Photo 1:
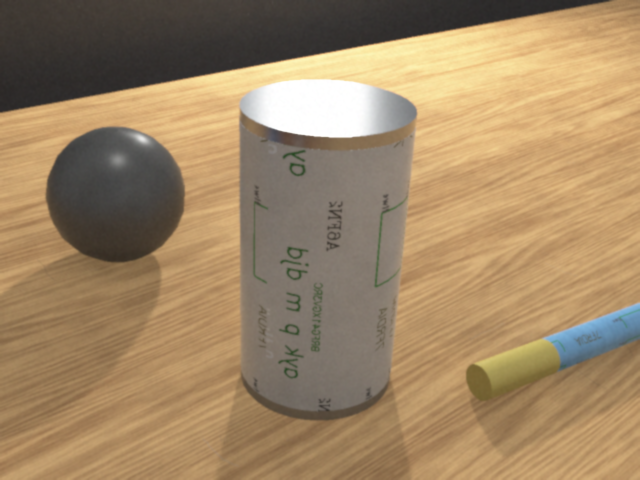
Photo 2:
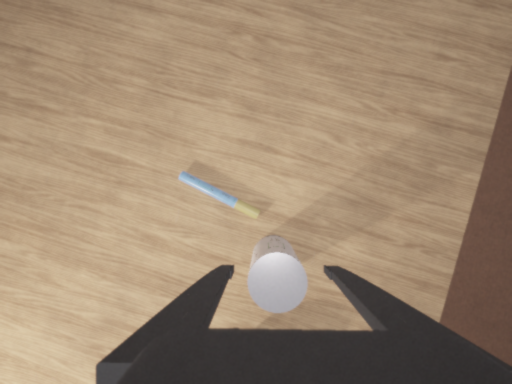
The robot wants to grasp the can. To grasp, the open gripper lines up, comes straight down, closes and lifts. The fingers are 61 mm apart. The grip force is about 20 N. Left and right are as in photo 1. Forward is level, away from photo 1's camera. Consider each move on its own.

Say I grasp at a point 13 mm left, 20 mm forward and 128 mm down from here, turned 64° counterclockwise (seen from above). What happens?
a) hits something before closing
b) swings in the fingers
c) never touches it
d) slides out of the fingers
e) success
a

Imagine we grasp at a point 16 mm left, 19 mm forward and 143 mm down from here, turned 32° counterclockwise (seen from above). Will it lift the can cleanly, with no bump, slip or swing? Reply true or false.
false

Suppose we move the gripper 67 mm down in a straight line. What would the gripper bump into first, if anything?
Nothing

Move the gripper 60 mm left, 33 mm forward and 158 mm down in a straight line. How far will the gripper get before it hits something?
About 107 mm

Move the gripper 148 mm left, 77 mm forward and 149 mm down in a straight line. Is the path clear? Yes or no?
Yes

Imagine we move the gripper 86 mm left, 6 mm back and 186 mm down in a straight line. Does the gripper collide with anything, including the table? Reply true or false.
true

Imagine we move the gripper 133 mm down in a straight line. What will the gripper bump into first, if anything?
Nothing
